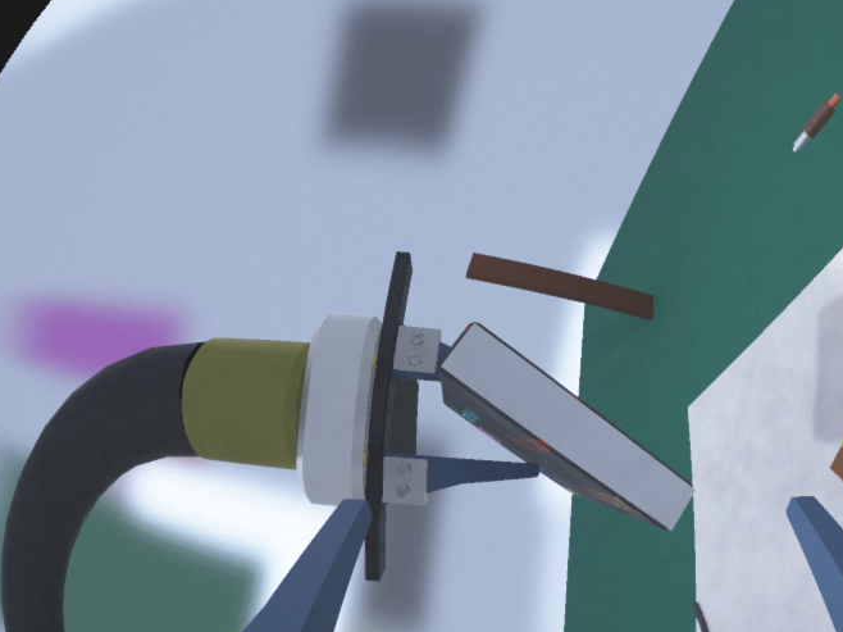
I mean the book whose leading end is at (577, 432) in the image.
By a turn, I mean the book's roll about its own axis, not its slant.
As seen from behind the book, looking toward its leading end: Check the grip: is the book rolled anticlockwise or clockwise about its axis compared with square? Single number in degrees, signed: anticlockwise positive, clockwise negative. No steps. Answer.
30.6
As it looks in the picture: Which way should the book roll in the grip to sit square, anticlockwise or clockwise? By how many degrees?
30.6° anticlockwise
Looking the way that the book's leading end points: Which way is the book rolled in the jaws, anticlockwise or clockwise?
Anticlockwise
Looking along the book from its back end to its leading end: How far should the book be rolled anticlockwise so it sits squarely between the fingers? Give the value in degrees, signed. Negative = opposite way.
-30.6
